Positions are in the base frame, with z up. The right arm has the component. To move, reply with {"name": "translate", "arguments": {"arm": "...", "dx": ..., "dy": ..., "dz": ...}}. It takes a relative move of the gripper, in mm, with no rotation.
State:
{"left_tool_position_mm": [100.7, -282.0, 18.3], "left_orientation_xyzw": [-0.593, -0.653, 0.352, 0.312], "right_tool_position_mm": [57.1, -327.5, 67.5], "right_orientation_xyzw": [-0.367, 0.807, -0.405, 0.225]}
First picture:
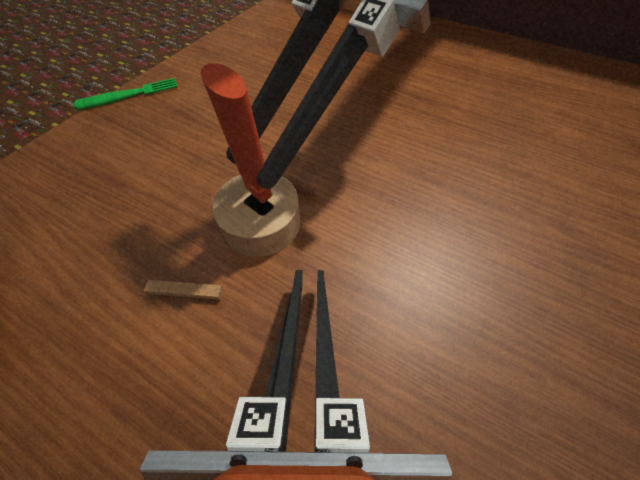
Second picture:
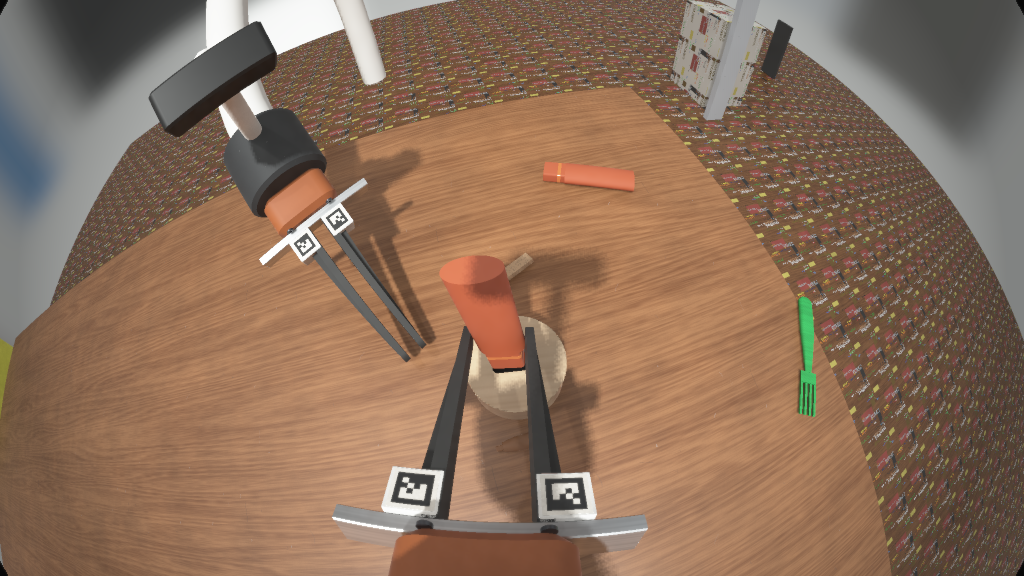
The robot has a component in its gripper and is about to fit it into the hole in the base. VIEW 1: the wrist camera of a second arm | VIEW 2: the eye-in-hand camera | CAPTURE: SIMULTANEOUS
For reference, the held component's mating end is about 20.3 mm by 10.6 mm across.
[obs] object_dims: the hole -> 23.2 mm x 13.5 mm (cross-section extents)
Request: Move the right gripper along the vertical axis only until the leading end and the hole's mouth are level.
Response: {"name": "translate", "arguments": {"arm": "right", "dx": 0.0, "dy": 0.0, "dz": -12.0}}
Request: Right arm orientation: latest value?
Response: [-0.367, 0.807, -0.405, 0.225]
